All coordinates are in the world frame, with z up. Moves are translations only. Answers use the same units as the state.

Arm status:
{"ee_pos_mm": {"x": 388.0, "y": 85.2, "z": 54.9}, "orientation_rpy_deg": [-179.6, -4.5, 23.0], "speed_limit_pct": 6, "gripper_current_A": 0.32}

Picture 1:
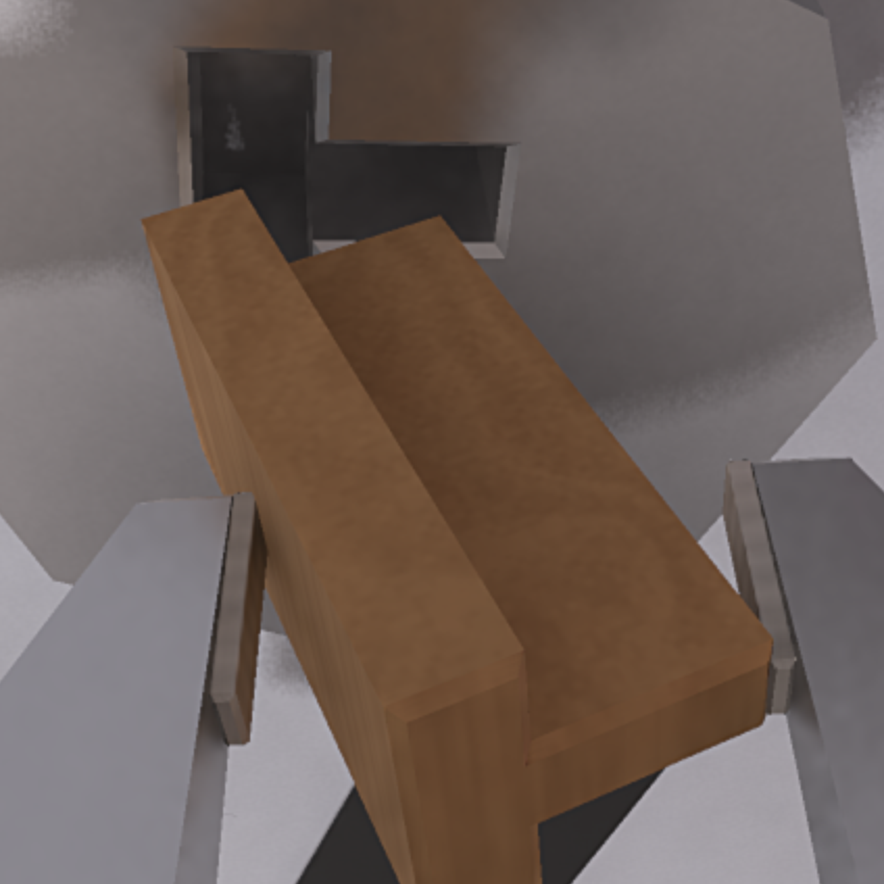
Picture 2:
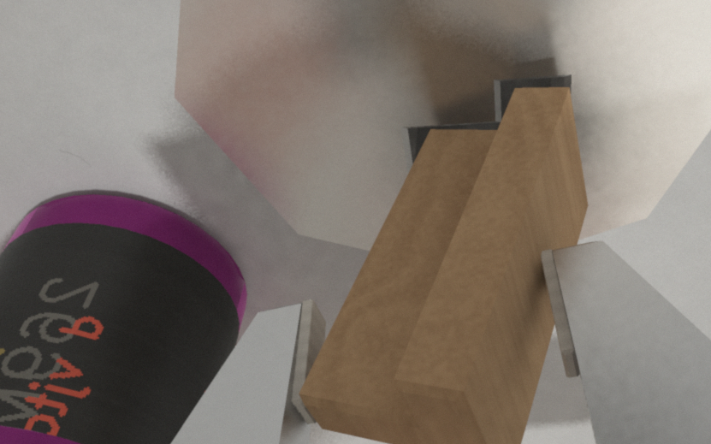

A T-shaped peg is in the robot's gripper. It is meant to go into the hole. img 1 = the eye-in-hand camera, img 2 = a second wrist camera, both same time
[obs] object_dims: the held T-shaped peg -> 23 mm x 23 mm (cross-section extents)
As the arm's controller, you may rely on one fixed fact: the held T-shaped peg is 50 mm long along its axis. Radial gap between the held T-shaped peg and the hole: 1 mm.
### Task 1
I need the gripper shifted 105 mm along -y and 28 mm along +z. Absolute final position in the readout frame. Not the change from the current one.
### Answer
{"x": 388.0, "y": -19.8, "z": 82.9}
